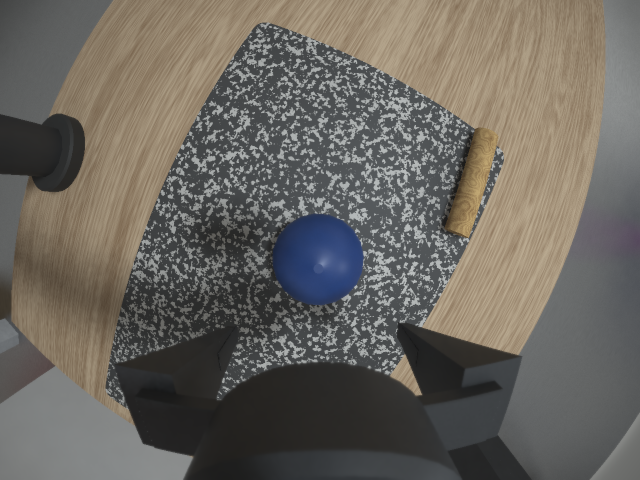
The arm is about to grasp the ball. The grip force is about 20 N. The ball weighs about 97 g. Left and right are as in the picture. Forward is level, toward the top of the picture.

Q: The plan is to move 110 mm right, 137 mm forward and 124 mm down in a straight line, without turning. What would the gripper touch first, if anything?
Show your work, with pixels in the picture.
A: Path of the gripper's tip: (317, 333) to (432, 130)
Height above the table: 113 mm to -10 mm
After 179 mm, a finger hits the wooden rod at (471, 156).
Answer: The wooden rod
